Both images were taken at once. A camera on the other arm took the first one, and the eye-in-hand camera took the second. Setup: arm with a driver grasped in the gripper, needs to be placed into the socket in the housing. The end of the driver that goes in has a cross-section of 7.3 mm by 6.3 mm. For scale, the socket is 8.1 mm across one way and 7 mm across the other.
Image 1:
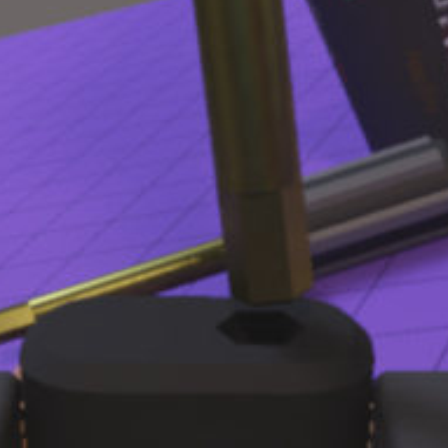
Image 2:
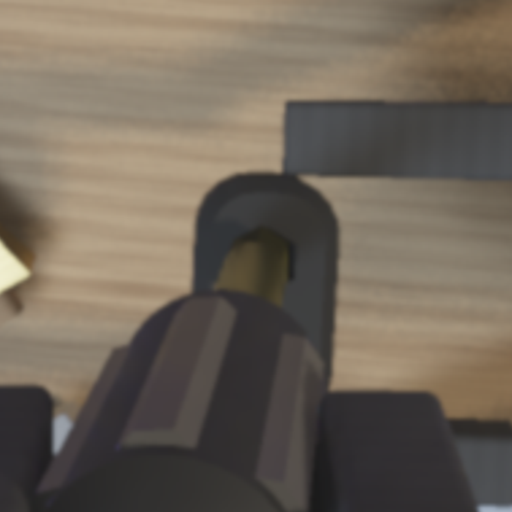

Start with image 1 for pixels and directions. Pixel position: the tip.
(272, 295)

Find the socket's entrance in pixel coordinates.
(260, 327)

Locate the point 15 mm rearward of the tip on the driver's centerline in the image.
(252, 123)

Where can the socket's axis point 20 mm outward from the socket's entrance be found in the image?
(265, 102)

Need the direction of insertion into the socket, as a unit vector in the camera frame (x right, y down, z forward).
[0.00, 0.88, 0.48]

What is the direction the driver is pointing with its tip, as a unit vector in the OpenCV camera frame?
[0.13, 0.91, 0.38]

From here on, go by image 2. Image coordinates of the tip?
(260, 254)

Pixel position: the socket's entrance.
(266, 260)

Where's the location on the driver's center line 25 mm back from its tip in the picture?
(245, 306)

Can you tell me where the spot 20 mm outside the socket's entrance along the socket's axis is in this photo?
(275, 278)

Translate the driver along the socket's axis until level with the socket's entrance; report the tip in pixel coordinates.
(259, 252)

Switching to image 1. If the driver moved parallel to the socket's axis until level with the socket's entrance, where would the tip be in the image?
(271, 323)

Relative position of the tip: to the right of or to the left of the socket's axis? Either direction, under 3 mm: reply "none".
none

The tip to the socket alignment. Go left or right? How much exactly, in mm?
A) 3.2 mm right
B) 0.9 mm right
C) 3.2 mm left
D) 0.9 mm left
D

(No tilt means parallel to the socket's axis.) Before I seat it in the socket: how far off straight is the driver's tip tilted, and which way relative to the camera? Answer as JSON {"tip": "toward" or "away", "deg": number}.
{"tip": "toward", "deg": 6}

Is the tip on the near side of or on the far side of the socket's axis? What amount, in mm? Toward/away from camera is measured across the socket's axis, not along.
0.9 mm to the far side

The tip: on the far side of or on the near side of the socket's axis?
Far side

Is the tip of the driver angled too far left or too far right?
Too far right

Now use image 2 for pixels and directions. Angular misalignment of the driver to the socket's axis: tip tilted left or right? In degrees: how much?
6 degrees right

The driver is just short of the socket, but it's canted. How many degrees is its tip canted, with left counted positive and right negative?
-6°

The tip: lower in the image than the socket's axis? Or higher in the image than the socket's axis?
Higher

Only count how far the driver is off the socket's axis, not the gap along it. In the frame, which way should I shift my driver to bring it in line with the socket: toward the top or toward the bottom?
bottom
